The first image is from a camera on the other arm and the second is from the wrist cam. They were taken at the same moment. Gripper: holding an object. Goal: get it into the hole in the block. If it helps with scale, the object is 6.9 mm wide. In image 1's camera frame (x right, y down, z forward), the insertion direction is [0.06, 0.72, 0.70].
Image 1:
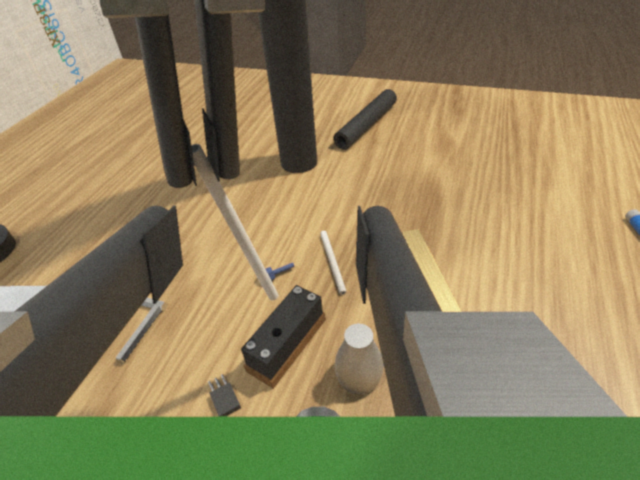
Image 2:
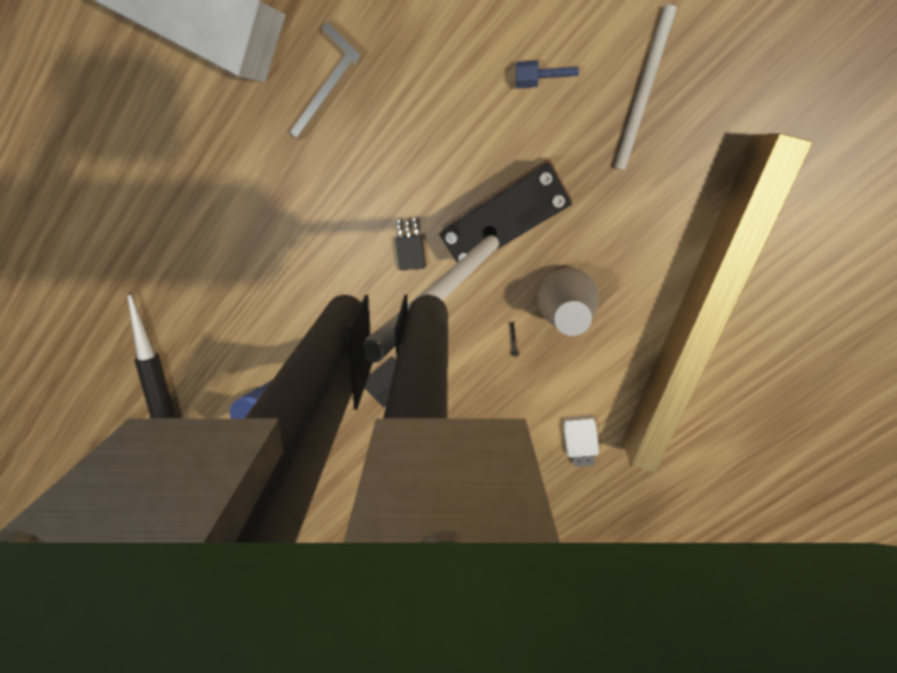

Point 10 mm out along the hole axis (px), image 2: [488, 236]
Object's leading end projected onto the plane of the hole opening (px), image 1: [280, 328]

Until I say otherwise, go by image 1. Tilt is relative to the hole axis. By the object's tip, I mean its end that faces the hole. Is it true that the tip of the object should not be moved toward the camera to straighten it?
No

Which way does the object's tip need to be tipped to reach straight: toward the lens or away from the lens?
Toward the lens, by 4.2°.
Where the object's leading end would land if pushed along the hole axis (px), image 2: [496, 230]
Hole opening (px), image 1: [276, 332]
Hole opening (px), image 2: [489, 233]
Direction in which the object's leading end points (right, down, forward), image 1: [0.21, 0.62, 0.76]
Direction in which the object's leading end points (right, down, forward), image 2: [0.31, -0.37, 0.87]
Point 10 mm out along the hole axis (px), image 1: [274, 324]
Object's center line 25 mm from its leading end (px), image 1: [262, 275]
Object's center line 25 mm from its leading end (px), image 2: [477, 255]
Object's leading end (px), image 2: [491, 243]
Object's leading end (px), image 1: [273, 296]

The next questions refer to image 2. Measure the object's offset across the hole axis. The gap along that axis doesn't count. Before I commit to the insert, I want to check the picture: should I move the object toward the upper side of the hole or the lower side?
Move it toward the lower side in the picture.
